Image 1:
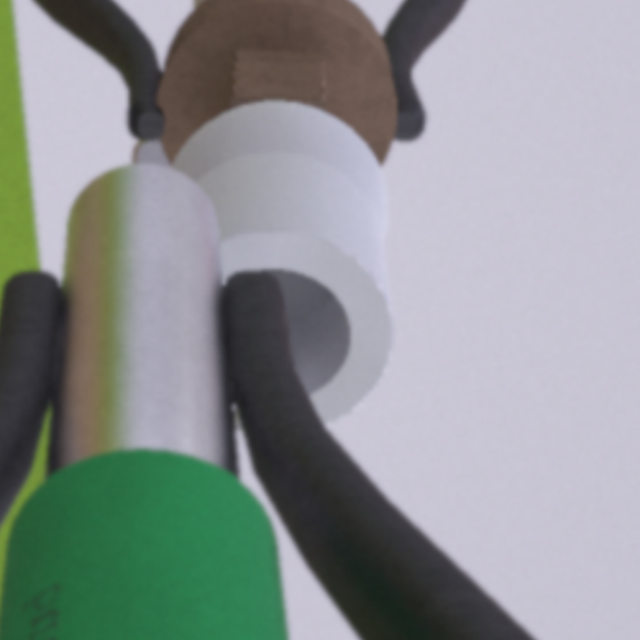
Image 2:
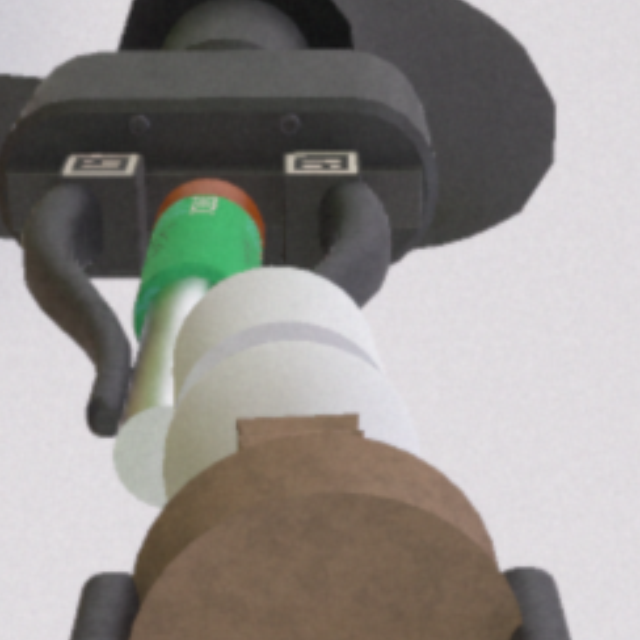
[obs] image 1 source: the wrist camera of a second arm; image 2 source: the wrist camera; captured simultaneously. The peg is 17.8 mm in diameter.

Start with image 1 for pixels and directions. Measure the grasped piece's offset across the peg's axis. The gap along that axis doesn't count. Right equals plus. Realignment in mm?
-15 mm

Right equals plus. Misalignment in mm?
15 mm

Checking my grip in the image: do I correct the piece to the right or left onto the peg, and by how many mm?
Left, 15 mm

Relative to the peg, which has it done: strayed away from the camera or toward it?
away

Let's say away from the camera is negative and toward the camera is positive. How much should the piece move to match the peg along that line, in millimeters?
+18 mm

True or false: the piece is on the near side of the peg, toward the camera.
False

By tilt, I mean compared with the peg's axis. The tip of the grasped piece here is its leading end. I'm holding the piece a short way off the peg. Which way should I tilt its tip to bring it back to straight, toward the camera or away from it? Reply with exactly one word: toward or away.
away

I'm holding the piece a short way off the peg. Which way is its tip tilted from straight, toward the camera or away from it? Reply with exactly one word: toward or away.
toward

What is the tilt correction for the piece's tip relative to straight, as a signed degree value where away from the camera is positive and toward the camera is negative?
+2.0°

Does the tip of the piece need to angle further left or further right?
Further right

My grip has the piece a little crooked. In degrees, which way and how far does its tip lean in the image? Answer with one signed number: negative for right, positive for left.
4.5°
